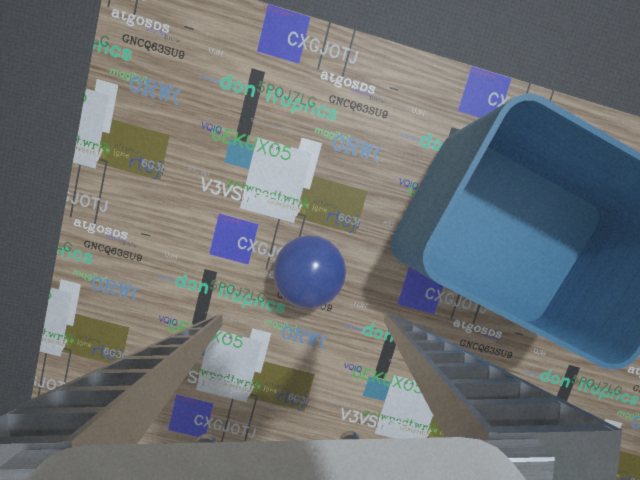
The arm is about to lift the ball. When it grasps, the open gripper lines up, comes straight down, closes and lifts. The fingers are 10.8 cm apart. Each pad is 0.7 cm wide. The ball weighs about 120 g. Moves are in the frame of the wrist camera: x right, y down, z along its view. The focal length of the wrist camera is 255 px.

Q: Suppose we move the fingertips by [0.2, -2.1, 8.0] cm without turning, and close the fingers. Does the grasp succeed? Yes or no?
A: Yes
